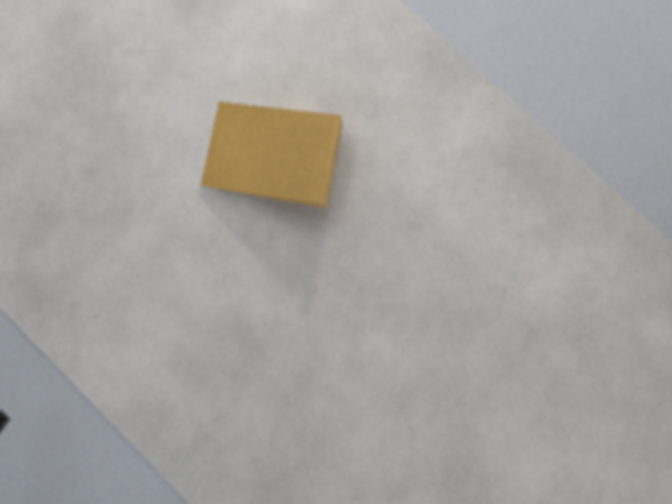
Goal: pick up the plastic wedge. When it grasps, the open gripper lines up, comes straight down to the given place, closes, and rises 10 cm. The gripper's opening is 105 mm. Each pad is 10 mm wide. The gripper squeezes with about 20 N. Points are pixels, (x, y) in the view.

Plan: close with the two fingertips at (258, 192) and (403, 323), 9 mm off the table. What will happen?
A finger hits the plastic wedge on the way in.
